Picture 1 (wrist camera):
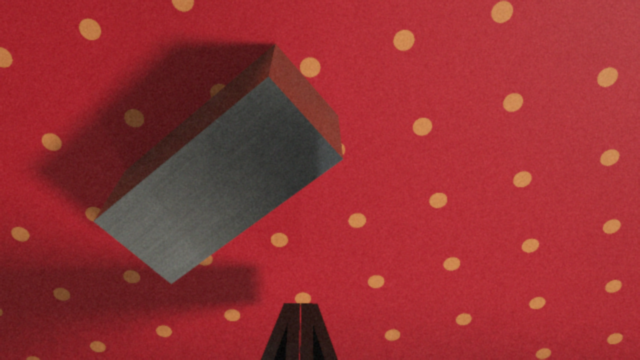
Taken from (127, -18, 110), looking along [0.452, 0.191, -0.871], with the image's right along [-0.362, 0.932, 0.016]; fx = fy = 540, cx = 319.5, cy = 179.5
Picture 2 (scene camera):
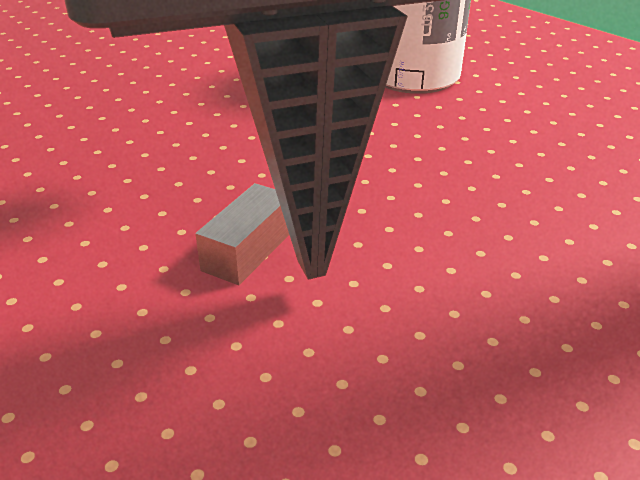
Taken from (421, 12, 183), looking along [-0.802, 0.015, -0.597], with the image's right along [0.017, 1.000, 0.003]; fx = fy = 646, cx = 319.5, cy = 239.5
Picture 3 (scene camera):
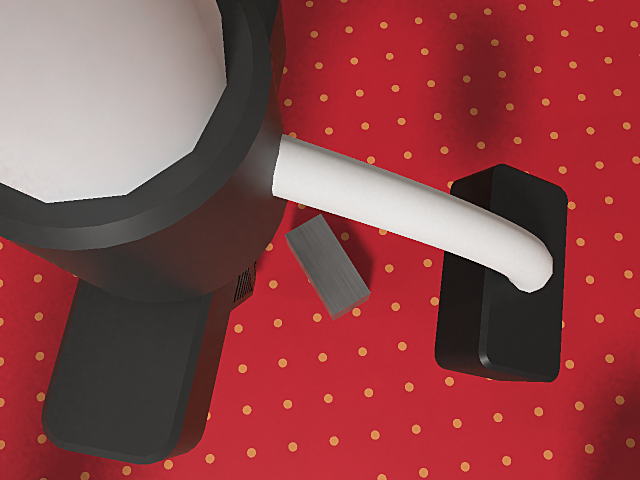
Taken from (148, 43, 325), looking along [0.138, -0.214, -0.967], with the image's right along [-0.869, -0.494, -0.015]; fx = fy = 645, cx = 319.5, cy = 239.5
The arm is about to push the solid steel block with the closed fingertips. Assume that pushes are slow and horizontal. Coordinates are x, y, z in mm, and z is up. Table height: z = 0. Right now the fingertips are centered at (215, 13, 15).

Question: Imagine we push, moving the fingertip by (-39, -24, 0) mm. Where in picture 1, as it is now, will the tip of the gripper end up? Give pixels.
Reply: (252, 152)

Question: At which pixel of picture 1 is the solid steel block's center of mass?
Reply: (222, 165)

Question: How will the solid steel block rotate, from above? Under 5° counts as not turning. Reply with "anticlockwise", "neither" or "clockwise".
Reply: anticlockwise
